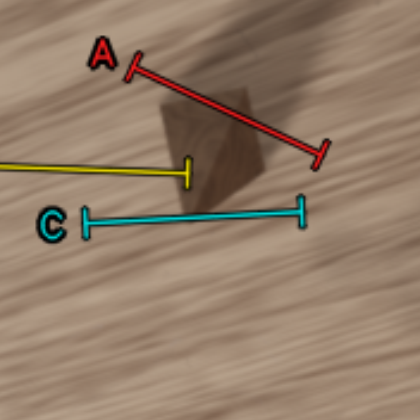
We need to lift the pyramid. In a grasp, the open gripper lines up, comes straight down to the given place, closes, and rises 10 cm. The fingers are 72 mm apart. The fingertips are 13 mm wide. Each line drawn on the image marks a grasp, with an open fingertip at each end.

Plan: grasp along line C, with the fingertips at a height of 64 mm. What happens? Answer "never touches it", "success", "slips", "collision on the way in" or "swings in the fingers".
success
